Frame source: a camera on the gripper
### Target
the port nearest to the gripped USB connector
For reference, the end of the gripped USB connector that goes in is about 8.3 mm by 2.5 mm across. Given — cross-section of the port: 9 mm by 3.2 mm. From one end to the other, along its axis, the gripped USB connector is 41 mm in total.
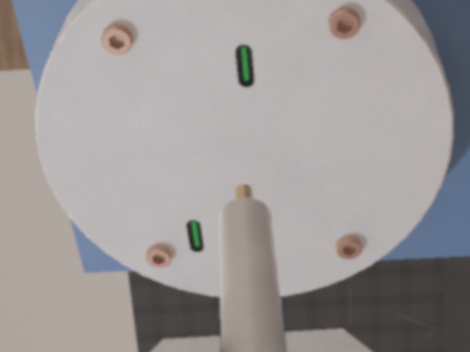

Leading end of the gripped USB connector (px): [244, 207]
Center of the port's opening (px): [244, 66]
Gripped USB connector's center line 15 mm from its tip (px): [249, 279]
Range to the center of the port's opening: 15.8 cm
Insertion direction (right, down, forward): [0.04, -0.60, 0.80]
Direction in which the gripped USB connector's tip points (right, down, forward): [-0.02, -0.58, 0.81]
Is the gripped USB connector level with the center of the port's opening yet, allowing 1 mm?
No
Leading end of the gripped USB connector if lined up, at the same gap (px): [236, 219]
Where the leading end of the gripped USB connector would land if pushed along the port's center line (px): [251, 55]
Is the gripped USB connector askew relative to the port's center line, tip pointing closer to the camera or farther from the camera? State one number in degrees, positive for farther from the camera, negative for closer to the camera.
1
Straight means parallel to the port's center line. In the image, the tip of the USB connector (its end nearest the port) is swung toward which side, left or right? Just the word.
left
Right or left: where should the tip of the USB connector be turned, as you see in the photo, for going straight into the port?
right
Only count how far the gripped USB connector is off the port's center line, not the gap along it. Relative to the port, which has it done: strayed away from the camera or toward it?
toward
